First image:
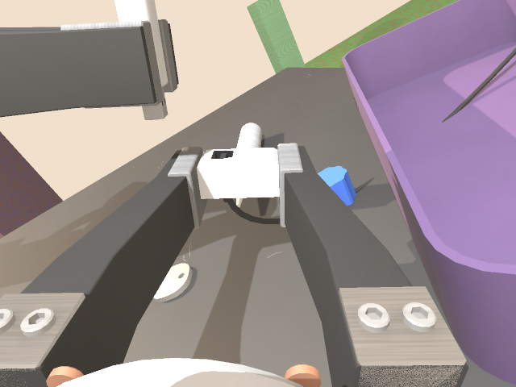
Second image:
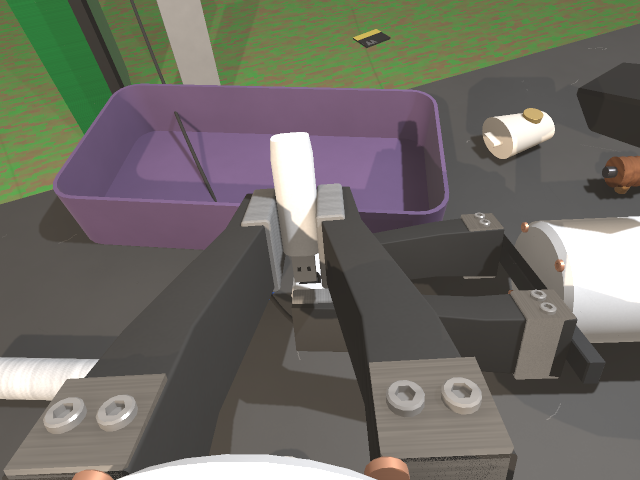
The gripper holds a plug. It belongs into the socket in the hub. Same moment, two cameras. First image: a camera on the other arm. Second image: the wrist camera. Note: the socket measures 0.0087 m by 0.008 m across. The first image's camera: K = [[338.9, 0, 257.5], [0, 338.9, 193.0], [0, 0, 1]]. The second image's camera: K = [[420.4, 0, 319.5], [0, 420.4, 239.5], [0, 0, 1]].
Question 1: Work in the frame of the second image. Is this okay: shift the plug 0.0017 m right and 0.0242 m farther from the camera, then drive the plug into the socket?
Yes. It's already straight, so go ahead.
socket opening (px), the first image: (222, 154)
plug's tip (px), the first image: (157, 117)
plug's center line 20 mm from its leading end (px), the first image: (147, 63)
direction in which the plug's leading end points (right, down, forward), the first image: [0.05, 0.88, 0.47]
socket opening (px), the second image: (310, 277)
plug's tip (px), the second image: (306, 276)
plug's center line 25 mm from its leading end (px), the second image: (298, 216)
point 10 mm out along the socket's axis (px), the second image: (308, 258)
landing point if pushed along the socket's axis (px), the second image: (310, 312)
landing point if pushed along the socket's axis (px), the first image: (164, 157)
